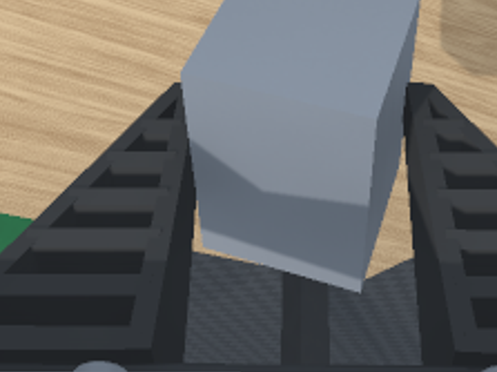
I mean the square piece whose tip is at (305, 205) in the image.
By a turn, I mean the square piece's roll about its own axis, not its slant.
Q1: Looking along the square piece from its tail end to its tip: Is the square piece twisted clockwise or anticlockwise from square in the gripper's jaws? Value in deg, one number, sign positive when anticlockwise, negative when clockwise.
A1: -17.8

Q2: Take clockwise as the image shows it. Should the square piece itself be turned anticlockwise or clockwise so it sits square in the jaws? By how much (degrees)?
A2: Anticlockwise, 17.8°
